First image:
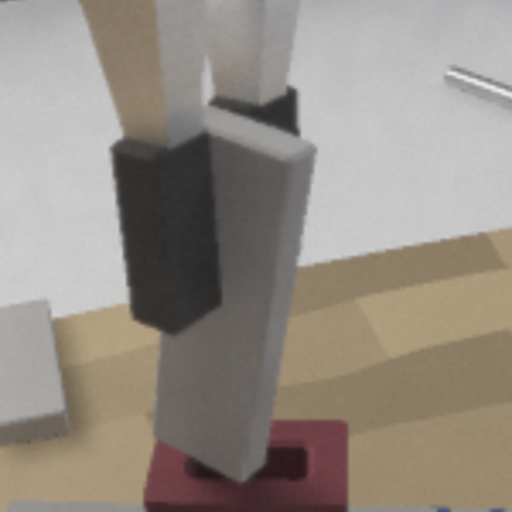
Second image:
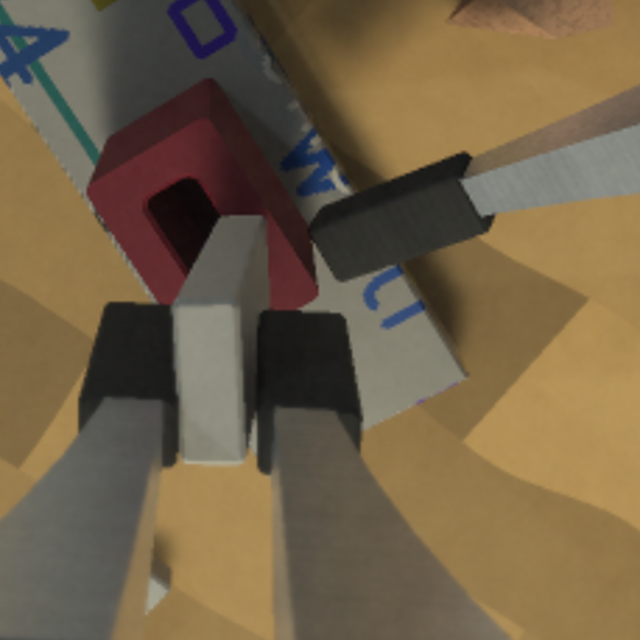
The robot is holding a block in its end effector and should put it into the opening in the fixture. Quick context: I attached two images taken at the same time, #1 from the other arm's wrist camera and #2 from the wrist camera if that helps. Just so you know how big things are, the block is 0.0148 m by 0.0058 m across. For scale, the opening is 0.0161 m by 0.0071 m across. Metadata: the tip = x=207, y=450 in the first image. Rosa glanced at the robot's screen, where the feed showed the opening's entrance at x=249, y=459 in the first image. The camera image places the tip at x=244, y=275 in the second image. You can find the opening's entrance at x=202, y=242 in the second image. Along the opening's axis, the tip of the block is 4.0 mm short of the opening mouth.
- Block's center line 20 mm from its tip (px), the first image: x=222, y=324
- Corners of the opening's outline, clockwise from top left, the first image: x=193, y=442, x=309, y=443, x=307, y=477, x=186, y=475
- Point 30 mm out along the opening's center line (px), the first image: x=236, y=263
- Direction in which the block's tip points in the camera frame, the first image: [-0.11, 0.75, 0.65]
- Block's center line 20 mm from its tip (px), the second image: x=231, y=314
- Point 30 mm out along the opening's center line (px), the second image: x=191, y=342
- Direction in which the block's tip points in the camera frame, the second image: [0.18, -0.12, 0.98]
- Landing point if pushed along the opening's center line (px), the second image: x=244, y=264
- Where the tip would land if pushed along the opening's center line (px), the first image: x=209, y=473

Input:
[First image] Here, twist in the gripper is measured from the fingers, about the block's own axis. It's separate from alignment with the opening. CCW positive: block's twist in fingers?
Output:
+4.7°

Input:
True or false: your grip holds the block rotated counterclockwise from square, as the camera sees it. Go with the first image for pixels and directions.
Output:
True

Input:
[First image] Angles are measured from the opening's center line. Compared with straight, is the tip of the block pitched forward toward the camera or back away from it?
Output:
The tip is pitched back away from the camera.

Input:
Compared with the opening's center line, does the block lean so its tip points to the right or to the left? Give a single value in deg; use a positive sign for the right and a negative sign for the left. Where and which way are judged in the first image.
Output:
-9.3

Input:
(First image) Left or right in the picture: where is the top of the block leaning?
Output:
Right

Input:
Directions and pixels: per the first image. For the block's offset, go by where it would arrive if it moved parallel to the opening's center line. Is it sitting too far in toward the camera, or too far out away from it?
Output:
Too far in toward the camera

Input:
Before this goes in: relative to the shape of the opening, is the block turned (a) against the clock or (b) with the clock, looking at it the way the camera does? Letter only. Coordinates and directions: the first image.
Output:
b

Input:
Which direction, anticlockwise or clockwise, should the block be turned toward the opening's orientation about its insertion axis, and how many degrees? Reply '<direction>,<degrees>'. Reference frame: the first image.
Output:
anticlockwise,28.6

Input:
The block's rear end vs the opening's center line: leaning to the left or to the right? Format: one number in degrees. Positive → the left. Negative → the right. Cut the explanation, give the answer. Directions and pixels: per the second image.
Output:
4.1

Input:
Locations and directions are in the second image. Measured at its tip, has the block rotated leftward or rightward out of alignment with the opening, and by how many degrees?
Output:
Rightward, 4.1°

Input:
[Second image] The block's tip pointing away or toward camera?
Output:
away

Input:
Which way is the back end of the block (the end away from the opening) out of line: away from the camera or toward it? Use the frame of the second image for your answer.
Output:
Toward it
